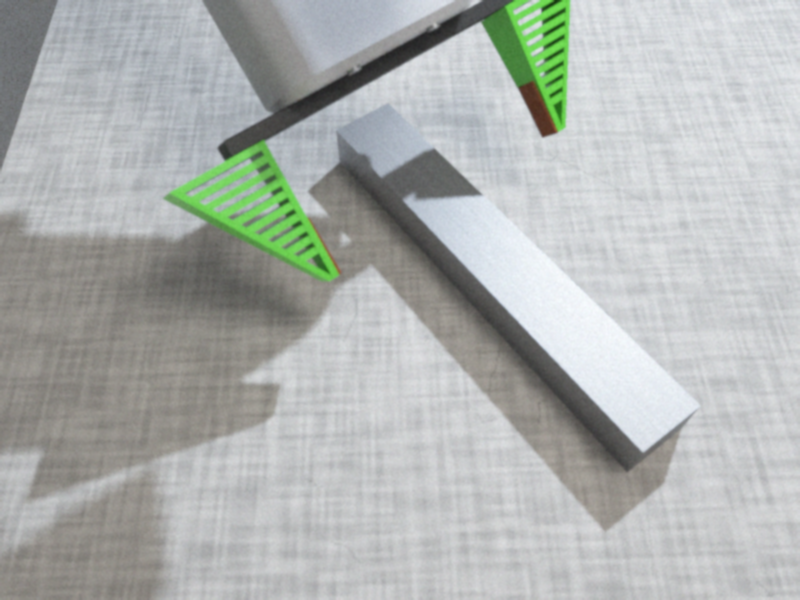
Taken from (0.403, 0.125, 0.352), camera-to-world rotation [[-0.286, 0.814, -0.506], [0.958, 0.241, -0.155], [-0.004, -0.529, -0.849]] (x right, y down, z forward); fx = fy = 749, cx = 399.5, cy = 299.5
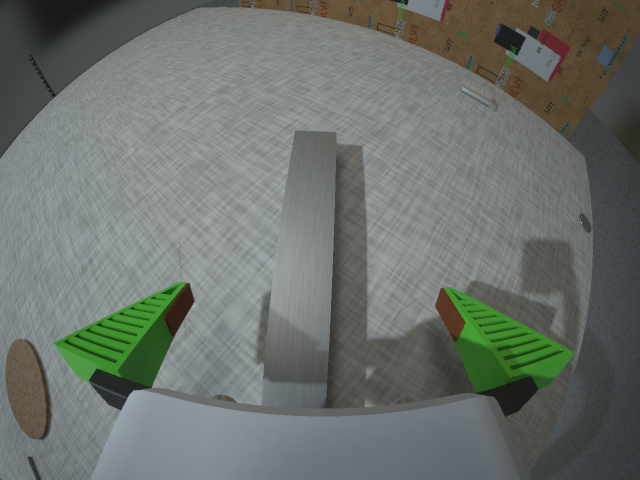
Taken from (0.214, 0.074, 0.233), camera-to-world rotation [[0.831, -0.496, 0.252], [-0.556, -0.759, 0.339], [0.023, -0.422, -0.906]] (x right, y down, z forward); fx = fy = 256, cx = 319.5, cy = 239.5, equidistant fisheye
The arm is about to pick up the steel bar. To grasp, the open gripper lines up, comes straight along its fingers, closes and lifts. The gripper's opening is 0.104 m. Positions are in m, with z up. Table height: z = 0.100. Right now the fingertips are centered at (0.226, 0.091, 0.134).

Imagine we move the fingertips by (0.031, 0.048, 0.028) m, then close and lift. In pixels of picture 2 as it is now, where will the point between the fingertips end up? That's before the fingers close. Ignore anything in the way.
(314, 138)

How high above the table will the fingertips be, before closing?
0.062 m

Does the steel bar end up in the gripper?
No.

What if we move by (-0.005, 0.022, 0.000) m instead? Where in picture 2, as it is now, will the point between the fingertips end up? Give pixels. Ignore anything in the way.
(274, 261)

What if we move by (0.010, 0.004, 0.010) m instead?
(331, 268)

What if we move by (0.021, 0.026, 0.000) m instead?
(322, 224)

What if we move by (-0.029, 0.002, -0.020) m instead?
(259, 337)

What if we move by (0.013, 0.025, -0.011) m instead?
(309, 244)

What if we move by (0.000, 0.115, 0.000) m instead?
(211, 134)

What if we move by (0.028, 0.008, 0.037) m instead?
(379, 198)
